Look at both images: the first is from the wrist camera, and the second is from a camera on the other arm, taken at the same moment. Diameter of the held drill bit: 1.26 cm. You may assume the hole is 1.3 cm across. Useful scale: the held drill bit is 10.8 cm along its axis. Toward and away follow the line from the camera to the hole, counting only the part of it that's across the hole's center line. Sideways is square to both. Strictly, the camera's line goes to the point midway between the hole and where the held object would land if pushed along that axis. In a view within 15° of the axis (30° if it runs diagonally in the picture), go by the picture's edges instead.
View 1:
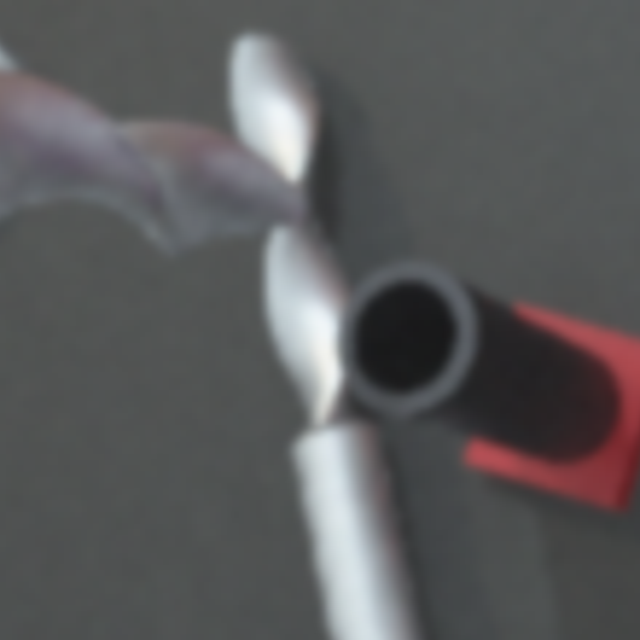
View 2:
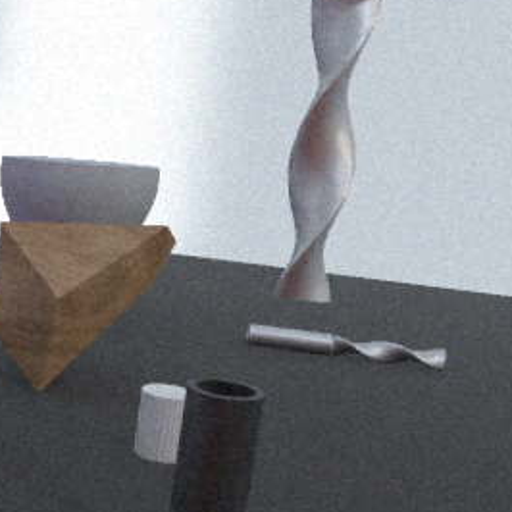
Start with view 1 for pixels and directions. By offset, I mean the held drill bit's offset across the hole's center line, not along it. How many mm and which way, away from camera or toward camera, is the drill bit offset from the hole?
11.8 mm away from the camera.
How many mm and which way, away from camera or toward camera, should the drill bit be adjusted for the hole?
11.8 mm toward the camera.
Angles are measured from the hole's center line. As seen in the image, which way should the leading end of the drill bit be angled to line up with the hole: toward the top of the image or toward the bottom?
bottom
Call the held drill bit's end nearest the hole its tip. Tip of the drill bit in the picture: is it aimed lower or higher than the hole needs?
higher
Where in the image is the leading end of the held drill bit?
(252, 207)
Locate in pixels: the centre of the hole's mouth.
(404, 337)
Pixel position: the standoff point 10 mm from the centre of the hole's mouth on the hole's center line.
(368, 322)
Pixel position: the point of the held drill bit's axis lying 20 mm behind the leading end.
(151, 182)
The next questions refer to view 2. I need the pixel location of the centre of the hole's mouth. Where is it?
(225, 388)
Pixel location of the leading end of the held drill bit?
(301, 299)
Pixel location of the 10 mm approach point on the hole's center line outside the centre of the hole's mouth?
(232, 344)
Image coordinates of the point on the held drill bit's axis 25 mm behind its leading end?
(319, 175)
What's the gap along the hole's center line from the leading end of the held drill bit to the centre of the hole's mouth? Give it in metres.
0.0224 m
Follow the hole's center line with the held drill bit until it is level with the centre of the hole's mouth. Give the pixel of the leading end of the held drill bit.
(283, 403)
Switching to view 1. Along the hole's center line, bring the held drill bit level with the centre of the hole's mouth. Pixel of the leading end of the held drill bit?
(340, 250)
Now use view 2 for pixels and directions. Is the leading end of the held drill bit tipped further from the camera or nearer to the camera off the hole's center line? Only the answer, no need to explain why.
nearer
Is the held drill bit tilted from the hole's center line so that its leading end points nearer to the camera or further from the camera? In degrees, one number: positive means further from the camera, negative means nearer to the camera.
-6
